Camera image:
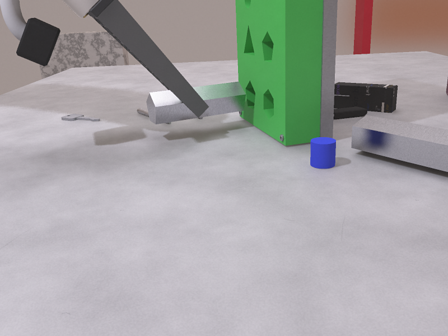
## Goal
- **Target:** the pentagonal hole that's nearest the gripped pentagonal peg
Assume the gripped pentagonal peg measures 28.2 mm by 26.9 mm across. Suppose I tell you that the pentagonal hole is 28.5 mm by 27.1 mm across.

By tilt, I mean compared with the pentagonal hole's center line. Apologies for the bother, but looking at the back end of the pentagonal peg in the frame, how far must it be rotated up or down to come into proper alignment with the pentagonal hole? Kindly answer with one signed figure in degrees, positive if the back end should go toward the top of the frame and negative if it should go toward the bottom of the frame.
+1.7°

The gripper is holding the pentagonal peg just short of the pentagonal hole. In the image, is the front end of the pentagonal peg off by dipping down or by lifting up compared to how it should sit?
up

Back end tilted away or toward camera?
toward

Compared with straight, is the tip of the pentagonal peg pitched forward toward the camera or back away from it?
The tip is pitched back away from the camera.

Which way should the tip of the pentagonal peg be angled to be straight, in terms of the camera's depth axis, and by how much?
Toward the camera, 8.6°
